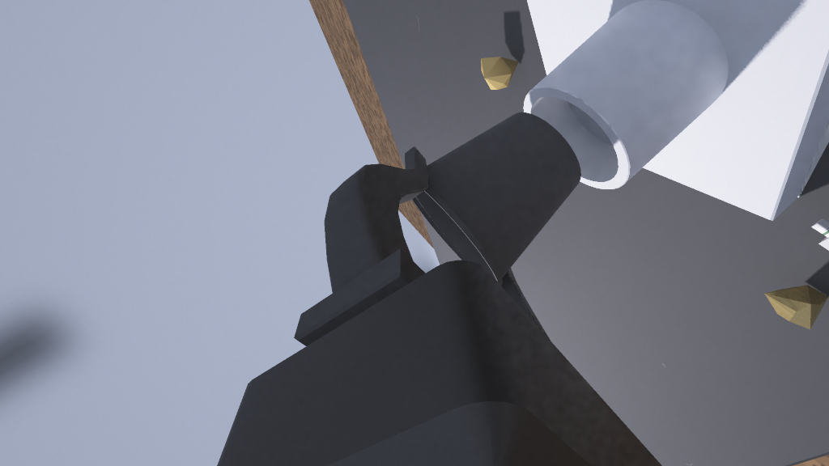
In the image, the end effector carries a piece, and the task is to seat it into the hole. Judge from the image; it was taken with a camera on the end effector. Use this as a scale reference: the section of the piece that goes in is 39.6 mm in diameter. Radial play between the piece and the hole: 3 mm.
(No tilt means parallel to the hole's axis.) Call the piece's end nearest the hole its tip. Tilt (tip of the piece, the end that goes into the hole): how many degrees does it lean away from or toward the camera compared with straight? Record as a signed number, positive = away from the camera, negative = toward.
3°
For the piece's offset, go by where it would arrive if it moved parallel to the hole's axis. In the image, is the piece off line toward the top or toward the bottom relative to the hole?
Toward the top
